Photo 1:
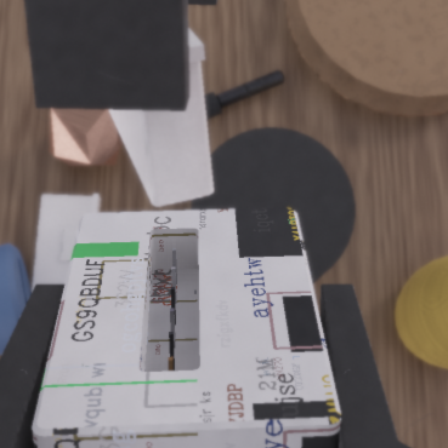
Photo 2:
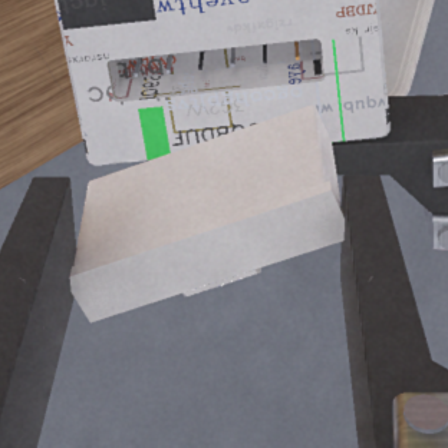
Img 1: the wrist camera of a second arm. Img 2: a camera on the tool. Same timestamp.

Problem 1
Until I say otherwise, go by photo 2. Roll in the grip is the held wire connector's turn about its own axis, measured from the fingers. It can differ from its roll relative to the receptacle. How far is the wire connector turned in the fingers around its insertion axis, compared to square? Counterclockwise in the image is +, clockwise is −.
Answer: 21°
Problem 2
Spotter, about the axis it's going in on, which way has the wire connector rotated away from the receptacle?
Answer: Counterclockwise
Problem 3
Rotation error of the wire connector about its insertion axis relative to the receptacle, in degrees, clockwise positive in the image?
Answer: -15
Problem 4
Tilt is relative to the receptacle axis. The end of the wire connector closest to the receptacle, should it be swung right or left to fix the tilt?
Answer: It should be swung right.
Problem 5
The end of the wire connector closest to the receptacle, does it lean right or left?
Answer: It leans left.
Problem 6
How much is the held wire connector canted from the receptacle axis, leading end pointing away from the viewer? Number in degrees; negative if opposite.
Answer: -4
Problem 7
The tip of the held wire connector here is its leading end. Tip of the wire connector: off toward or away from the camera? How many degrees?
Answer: Toward, 4°
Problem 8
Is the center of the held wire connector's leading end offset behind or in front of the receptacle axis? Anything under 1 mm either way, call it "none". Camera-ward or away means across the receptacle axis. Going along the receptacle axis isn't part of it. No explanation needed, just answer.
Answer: Behind
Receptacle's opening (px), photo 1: x=172, y=290
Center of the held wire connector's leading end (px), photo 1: x=152, y=141
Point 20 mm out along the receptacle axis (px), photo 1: x=168, y=182
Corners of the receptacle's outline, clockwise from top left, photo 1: x=150, y=229, x=198, y=227, x=200, y=370, x=138, y=372
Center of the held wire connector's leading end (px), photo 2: x=209, y=162
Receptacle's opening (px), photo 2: x=216, y=70
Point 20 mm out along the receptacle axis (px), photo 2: x=211, y=128
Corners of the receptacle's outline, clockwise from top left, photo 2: x=106, y=60, x=320, y=38, x=325, y=81, x=114, y=102
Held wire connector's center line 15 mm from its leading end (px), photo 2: x=207, y=225
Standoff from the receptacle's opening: 27 mm
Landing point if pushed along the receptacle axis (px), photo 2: x=216, y=81
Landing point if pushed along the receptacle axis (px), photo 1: x=158, y=290
